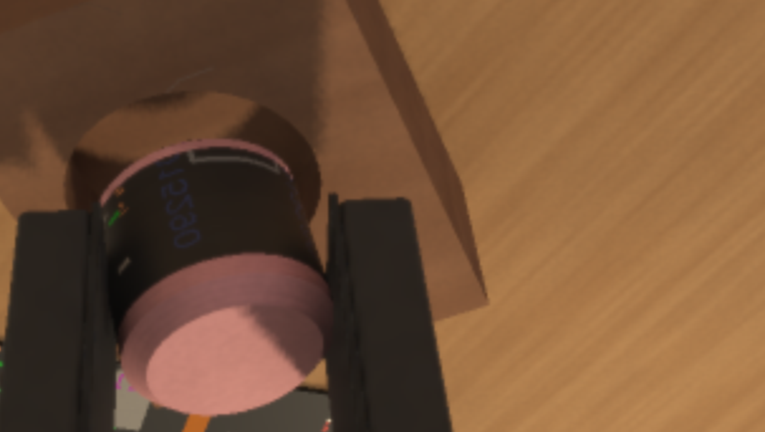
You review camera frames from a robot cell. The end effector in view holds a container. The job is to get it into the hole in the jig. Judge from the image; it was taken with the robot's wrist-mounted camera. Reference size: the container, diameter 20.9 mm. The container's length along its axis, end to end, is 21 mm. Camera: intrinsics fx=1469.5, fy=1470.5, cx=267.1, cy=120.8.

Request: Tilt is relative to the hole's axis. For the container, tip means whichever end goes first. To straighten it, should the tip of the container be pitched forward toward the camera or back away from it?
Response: The tip should be pitched back away from the camera.

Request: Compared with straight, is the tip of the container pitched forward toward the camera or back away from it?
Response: The tip is pitched forward toward the camera.

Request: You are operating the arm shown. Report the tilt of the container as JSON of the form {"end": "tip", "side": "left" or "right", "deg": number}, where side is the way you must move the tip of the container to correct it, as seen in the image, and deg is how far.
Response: {"end": "tip", "side": "right", "deg": 10}

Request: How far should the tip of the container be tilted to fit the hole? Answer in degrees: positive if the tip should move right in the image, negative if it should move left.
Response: +10°

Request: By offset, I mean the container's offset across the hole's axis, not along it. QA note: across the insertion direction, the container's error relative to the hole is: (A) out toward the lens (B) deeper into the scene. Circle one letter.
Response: A

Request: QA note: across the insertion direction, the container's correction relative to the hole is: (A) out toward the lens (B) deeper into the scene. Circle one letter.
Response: B
